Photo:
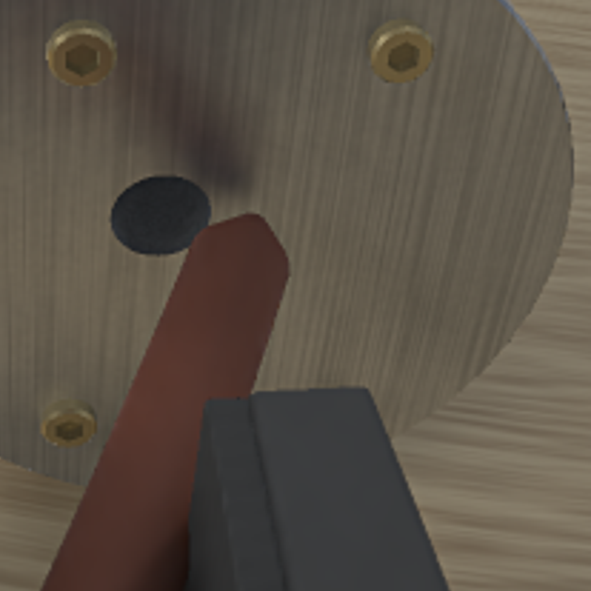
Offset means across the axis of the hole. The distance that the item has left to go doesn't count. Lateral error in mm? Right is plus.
6.6 mm

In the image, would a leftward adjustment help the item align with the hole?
Yes

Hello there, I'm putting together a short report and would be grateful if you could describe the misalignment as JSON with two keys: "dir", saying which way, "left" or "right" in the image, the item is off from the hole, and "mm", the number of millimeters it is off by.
{"dir": "right", "mm": 6.6}

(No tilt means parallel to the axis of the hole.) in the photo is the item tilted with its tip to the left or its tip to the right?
right

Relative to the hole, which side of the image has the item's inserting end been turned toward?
Right
